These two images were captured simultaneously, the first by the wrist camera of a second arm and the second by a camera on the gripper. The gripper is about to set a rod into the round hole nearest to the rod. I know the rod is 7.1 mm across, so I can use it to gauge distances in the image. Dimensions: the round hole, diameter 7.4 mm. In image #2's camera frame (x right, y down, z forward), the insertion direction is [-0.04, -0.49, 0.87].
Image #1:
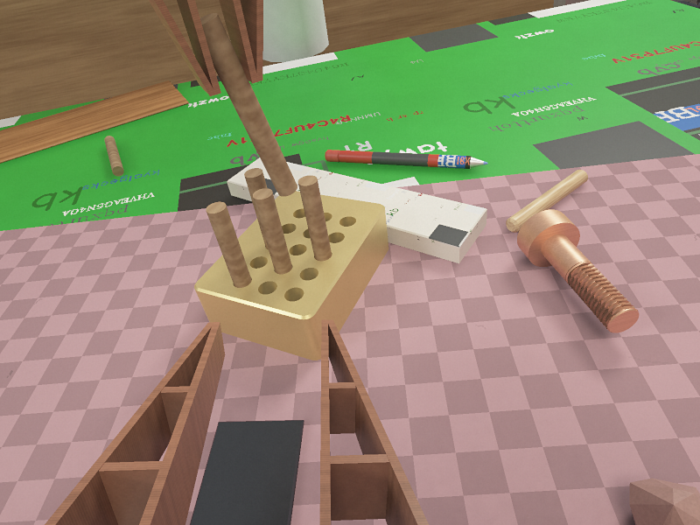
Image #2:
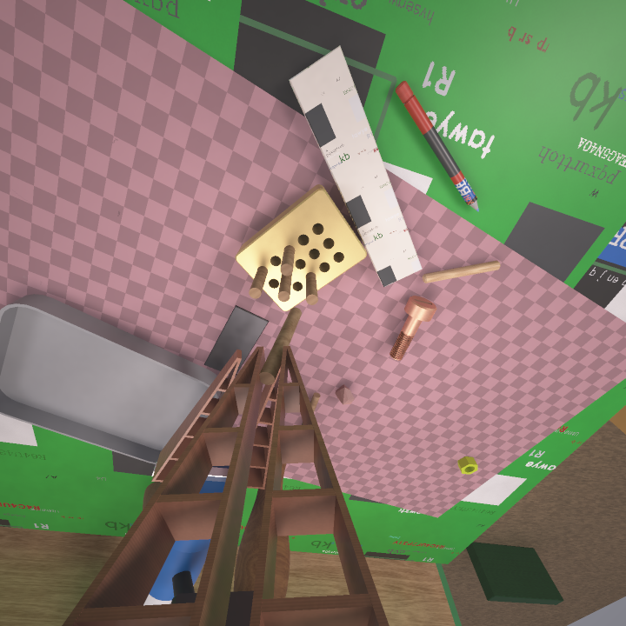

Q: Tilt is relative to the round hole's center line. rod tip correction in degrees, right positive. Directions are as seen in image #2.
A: -11
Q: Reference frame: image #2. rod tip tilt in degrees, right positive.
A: 11
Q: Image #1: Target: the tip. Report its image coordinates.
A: x=287, y=189
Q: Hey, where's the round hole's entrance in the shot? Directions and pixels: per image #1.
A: x=309, y=273
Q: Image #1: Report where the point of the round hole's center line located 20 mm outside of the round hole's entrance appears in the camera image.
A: x=299, y=233
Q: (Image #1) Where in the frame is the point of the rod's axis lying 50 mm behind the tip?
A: x=218, y=47
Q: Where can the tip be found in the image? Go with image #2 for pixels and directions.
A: x=295, y=312
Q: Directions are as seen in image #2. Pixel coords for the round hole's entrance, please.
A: x=297, y=286
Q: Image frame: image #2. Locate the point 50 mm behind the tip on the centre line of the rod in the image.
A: x=271, y=366
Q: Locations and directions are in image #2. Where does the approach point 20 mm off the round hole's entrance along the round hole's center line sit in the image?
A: x=297, y=299
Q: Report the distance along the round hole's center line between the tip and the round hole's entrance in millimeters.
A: 39 mm
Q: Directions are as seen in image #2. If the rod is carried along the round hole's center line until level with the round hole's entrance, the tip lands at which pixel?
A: x=297, y=285
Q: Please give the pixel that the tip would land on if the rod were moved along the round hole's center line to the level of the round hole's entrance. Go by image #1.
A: x=307, y=273
